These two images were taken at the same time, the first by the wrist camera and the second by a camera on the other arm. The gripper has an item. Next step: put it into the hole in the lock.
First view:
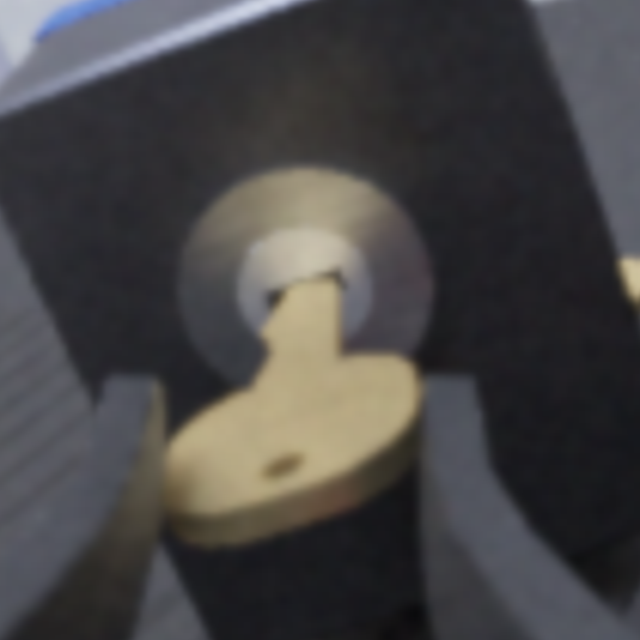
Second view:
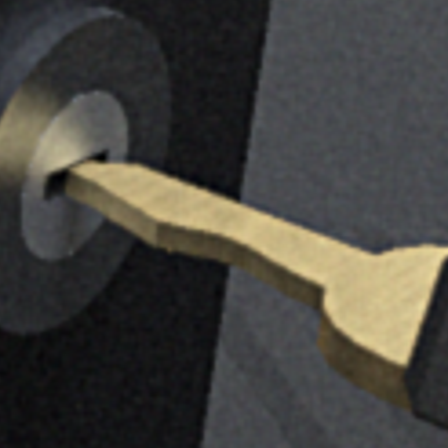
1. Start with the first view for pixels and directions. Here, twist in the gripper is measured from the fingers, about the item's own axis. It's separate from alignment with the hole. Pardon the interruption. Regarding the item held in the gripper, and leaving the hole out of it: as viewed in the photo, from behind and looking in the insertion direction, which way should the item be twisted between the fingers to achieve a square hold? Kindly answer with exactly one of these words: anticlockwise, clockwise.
clockwise
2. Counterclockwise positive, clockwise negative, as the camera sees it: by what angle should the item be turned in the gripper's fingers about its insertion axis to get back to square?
-21°
